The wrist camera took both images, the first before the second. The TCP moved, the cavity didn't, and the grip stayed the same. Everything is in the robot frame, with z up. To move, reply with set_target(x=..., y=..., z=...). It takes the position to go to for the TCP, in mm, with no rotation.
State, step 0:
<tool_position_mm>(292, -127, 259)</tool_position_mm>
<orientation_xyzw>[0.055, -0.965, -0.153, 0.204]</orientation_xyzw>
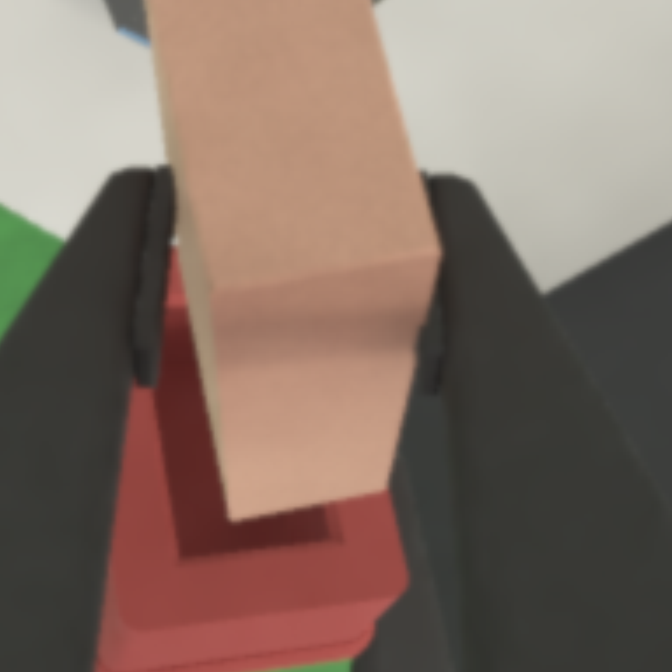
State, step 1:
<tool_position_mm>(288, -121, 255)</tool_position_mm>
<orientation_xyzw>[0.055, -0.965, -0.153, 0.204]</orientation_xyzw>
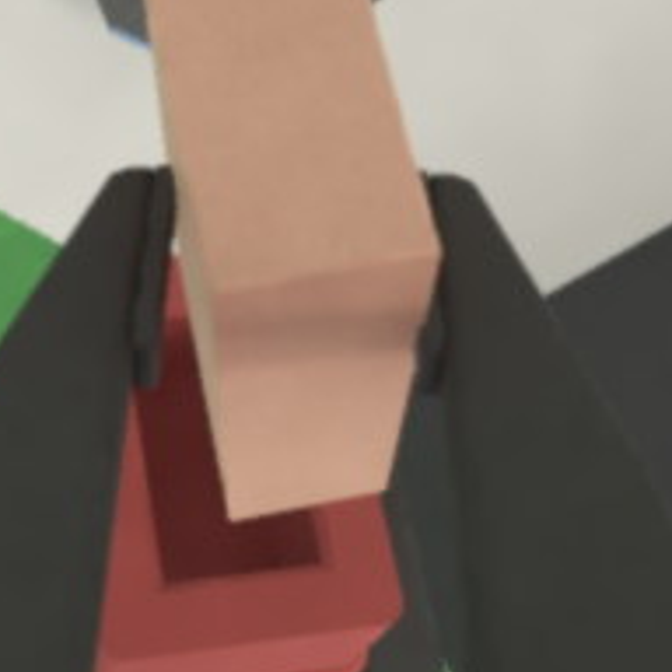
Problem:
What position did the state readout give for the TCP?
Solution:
(288, -121, 255)
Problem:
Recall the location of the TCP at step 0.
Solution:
(292, -127, 259)
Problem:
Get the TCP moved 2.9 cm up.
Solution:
set_target(x=288, y=-121, z=284)
